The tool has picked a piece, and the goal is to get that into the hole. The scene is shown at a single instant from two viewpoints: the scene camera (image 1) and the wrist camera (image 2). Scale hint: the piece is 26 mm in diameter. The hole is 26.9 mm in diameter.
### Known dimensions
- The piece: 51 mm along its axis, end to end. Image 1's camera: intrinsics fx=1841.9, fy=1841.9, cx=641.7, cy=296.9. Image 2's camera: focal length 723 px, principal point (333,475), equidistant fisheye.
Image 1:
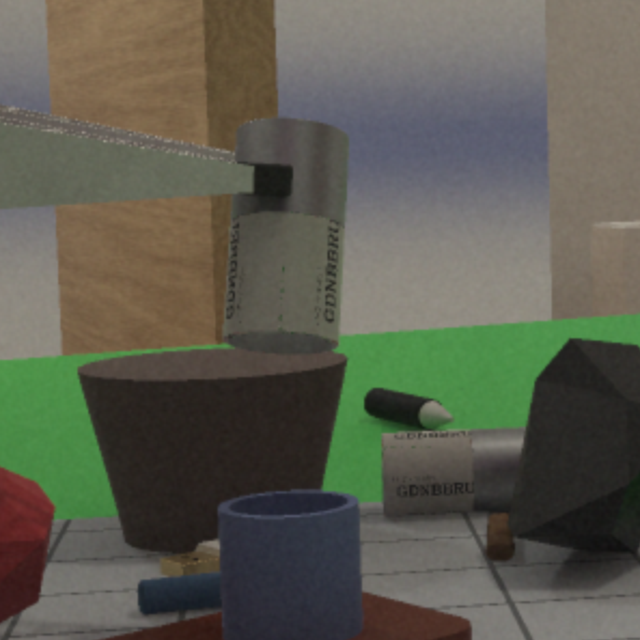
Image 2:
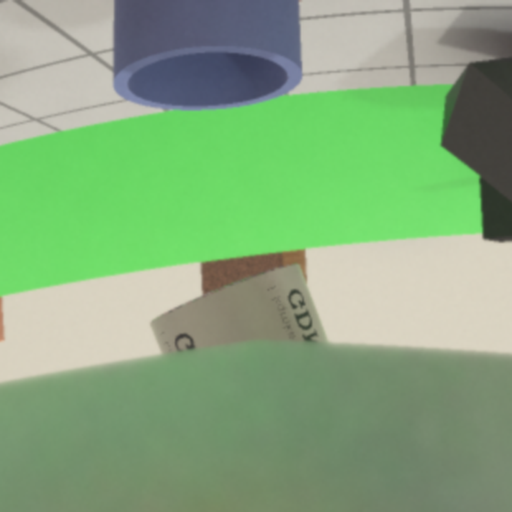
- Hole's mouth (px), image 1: (288,503)
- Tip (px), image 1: (280,344)
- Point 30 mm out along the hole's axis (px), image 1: (284,373)
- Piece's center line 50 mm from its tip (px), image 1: (293,134)
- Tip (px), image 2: (223,291)
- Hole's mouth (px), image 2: (207,81)
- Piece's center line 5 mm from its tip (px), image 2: (234,319)
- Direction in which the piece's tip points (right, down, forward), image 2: [-0.35, -0.91, -0.23]
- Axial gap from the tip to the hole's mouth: 36 mm
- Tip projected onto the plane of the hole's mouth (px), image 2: (215,79)
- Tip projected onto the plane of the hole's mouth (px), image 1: (286,502)
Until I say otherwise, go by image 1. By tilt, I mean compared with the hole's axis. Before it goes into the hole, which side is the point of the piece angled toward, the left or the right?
It's angled toward the left.
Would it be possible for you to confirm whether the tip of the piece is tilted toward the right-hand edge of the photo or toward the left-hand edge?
It is tilted toward the left-hand edge.
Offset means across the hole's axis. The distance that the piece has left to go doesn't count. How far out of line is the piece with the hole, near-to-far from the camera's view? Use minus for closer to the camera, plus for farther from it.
+1 mm
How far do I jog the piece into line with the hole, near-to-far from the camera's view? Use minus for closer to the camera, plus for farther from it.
-1 mm
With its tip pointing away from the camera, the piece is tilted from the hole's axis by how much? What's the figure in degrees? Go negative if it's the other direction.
-17
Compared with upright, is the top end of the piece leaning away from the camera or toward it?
away
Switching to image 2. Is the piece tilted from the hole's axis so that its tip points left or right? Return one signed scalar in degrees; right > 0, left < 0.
-18
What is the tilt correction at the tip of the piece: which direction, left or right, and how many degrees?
Right, 18°
